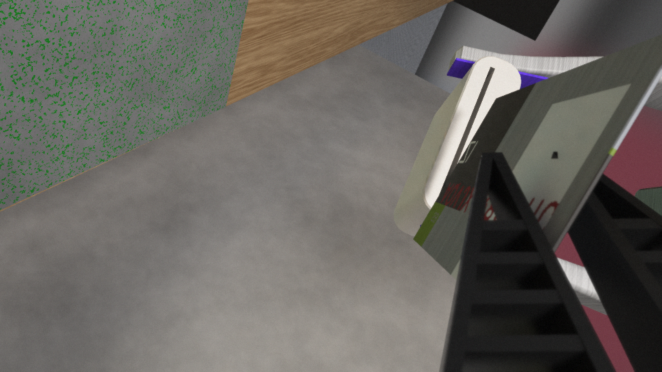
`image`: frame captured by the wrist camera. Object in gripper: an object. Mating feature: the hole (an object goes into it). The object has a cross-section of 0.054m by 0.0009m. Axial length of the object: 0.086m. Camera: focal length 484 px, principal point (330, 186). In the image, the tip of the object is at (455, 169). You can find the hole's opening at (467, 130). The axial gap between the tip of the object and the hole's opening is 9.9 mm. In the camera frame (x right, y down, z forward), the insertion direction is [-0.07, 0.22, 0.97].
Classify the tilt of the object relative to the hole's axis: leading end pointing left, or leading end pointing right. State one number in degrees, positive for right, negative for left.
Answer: 4
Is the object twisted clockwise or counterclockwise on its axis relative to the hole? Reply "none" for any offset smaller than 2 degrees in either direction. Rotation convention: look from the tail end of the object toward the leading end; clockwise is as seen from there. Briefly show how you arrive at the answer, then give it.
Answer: Across its leading end, its midline runs from (416, 236) to (494, 102)
Matched to the hole, that would run from (422, 239) to (488, 99)
So it's rolled about 5° clockwise
Final answer: Clockwise
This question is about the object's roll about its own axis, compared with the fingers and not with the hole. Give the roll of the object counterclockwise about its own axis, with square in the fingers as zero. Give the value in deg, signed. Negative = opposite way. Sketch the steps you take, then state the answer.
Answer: Across its leading end, its midline runs from (416, 236) to (494, 102)
Square in the fingers, that would run from (454, 246) to (455, 92)
So it's rolled about 30° clockwise
Final answer: -30
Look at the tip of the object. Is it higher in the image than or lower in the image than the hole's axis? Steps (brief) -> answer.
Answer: Leading end at (455, 169), hole at (467, 130)
Gap along the axis ≈ 9.9 mm
Pushed straight in, it lands at (446, 176)
Its miss has a component of 46.7 px down in the image
Scale that way ≈ 2.7 px/mm
Offset = 46.7 / 2.7 = 17.3 mm
Final answer: Lower
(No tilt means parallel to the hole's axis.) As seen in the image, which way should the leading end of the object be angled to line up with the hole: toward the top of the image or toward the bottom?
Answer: bottom
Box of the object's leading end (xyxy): [415, 102, 495, 236]
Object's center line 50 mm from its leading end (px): (510, 173)
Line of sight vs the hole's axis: 27 degrees
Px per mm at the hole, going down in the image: 2.6
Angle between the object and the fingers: 37 degrees
